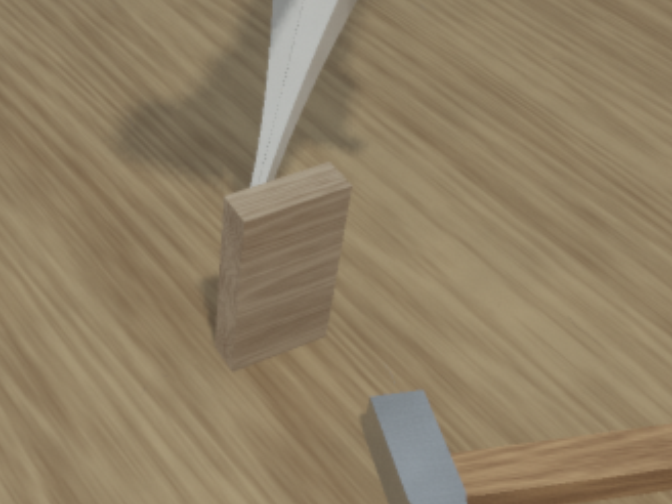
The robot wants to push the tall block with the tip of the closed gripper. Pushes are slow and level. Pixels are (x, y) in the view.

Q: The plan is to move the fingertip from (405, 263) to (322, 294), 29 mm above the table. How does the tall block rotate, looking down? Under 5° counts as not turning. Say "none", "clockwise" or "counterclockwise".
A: none
